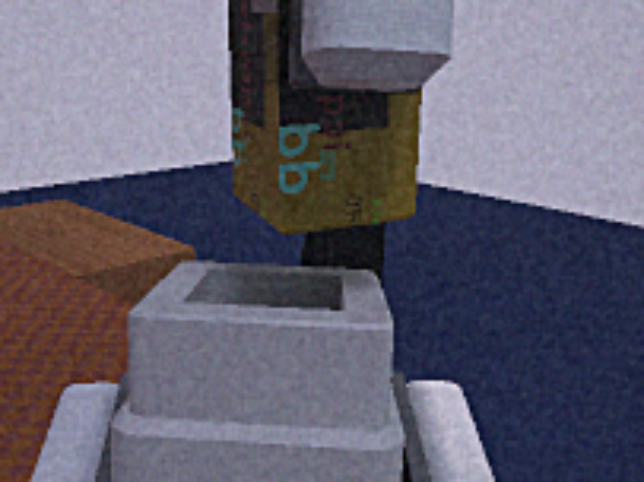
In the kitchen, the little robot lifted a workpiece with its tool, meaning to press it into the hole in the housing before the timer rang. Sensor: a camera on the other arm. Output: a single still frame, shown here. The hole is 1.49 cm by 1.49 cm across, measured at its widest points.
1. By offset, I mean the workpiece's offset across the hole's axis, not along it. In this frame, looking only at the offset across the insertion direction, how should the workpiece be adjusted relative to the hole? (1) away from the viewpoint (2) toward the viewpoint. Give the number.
2
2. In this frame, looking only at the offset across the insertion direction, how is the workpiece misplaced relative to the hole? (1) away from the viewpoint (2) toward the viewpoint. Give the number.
1
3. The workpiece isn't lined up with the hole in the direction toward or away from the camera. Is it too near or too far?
Too far
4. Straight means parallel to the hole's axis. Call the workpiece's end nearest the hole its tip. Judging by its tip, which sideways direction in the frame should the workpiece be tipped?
Left
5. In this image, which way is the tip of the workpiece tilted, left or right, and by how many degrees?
Right, 2 degrees
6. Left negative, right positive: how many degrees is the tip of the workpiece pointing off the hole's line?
2°
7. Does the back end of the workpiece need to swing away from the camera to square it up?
Yes
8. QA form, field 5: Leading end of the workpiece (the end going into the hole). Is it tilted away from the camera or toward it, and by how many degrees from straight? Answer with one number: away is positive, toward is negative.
9°
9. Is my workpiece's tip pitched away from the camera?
Yes.
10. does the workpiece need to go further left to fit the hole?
yes
